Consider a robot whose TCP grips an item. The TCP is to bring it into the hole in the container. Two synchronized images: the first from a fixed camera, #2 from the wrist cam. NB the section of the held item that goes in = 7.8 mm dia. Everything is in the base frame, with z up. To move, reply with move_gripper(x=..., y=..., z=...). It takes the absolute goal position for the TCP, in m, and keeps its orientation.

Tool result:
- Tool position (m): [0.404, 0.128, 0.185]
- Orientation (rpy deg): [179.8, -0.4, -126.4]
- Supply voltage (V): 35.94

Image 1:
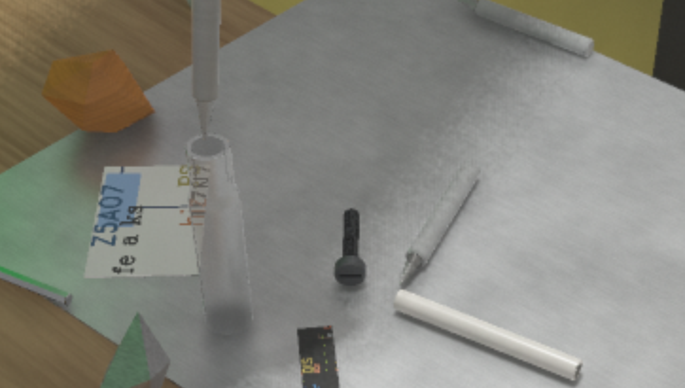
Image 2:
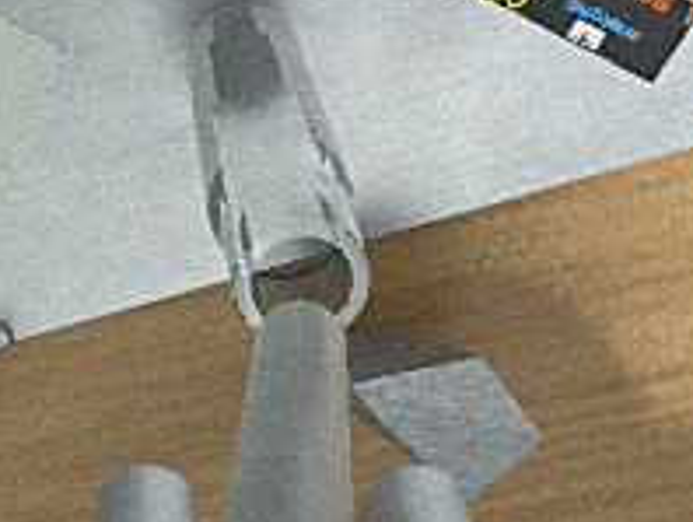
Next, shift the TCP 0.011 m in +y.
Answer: move_gripper(x=0.404, y=0.139, z=0.185)

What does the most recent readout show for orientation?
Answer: [179.8, -0.4, -126.4]
